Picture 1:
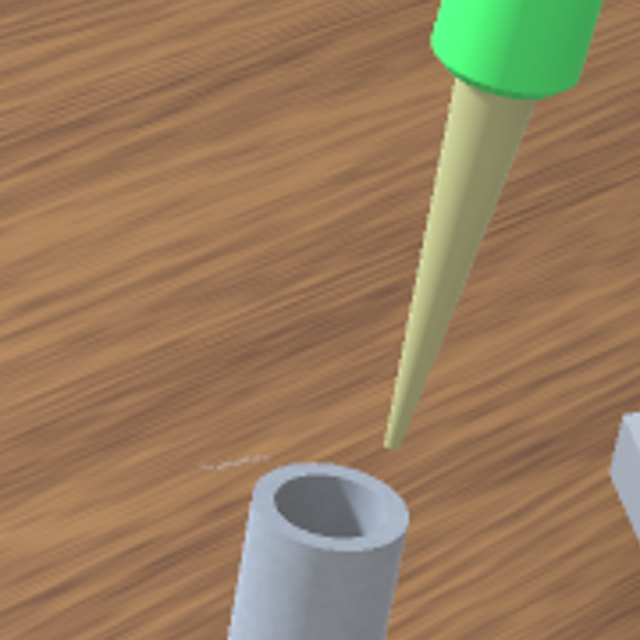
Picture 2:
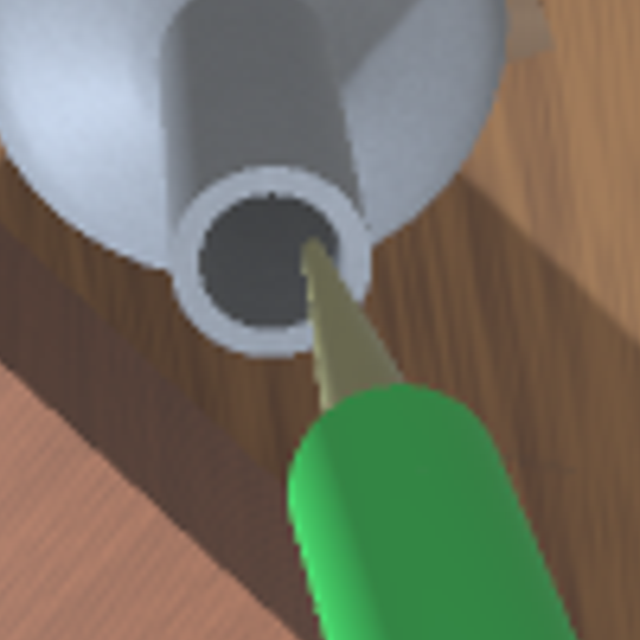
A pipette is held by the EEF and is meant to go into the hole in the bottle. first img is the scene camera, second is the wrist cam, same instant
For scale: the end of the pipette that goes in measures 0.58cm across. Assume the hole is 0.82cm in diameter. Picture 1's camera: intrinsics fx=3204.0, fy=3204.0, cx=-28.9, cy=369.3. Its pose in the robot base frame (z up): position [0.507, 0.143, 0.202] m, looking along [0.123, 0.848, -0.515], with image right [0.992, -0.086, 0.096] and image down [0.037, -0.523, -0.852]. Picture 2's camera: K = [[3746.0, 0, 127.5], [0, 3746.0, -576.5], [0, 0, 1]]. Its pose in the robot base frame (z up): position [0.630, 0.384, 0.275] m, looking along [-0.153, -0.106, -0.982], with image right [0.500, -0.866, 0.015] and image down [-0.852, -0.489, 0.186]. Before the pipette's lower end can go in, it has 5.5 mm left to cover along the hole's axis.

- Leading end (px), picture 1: (392, 445)
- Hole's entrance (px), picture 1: (330, 506)
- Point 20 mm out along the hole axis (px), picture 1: (375, 265)
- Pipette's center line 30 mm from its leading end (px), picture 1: (500, 74)
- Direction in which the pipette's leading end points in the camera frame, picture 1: [-0.17, 0.83, 0.53]
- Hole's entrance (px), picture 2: (271, 262)
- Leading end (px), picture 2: (313, 250)
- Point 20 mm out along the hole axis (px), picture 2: (291, 421)
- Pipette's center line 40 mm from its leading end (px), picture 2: (424, 570)
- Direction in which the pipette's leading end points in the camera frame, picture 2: [-0.07, -0.13, 0.99]
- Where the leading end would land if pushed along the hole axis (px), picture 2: (306, 211)
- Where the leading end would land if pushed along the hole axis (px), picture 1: (379, 509)
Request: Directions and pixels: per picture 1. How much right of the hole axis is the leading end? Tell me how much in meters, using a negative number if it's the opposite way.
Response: +0.0035
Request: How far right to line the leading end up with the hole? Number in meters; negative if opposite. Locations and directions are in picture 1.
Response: -0.0035
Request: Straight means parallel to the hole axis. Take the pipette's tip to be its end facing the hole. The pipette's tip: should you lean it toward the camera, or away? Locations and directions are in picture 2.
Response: toward
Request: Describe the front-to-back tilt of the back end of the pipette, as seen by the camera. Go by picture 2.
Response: Leaning toward the camera
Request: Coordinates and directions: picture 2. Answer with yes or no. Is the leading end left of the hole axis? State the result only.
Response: No
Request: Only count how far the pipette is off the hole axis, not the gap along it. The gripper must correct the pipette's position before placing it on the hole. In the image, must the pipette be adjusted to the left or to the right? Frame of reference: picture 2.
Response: To the left
